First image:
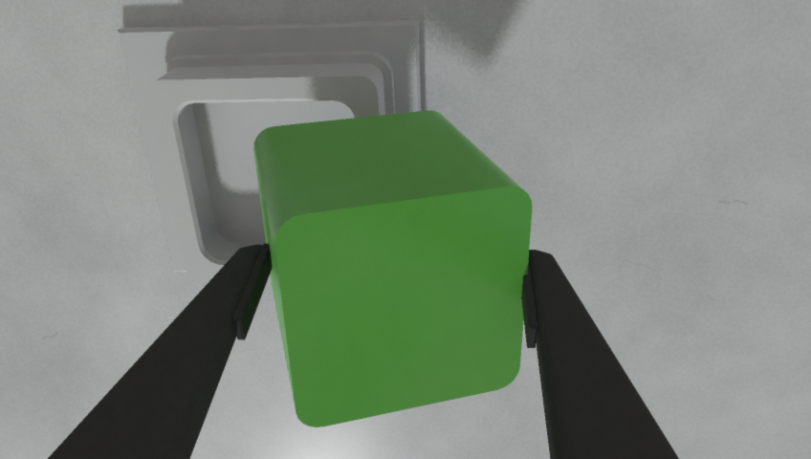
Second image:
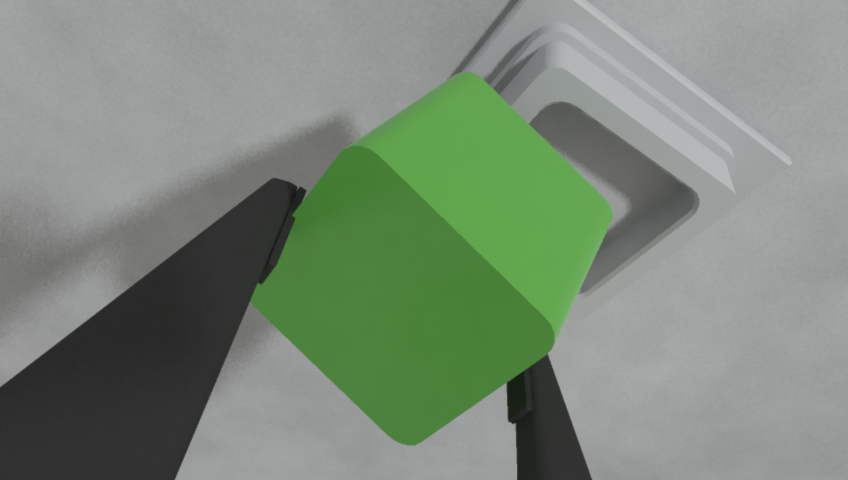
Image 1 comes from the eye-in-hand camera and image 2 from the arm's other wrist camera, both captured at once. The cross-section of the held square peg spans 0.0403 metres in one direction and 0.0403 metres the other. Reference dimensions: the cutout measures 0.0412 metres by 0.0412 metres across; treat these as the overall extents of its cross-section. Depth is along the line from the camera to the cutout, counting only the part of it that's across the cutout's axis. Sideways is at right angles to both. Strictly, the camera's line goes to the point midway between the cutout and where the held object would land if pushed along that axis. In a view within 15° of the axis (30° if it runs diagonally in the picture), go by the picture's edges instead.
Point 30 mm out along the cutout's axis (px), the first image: (235, 249)

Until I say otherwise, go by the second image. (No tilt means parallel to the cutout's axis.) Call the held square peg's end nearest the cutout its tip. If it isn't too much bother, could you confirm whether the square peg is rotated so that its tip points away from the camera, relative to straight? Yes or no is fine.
Yes

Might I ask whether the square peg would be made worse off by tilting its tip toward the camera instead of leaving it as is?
No
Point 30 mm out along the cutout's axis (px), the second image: (568, 309)
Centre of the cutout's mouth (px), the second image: (566, 212)

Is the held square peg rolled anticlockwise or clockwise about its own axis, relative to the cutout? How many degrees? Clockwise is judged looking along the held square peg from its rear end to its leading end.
1° clockwise

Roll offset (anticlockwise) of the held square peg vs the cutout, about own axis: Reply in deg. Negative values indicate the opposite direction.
-1

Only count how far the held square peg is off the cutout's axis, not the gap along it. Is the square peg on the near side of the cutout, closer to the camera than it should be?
Yes

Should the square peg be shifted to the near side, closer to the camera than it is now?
No

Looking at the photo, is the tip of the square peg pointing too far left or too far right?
It's pointing too far right.

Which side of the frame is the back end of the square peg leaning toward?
Left

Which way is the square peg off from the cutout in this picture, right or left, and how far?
Left, 18.7 mm

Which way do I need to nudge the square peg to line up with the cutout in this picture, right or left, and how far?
Right, 18.7 mm
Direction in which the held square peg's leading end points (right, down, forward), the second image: [0.41, -0.44, 0.80]
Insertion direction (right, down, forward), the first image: [0.07, -0.46, 0.88]
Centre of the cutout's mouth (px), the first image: (273, 187)
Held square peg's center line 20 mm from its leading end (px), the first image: (380, 252)
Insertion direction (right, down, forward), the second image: [0.14, -0.65, 0.74]
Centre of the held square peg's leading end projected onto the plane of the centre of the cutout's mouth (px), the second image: (482, 163)
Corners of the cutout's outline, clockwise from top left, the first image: (172, 104), (353, 101), (365, 262), (205, 262)
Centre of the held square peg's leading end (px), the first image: (358, 208)
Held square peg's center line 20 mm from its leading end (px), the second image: (437, 250)
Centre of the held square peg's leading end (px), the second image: (476, 204)
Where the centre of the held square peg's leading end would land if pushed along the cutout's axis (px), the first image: (366, 181)
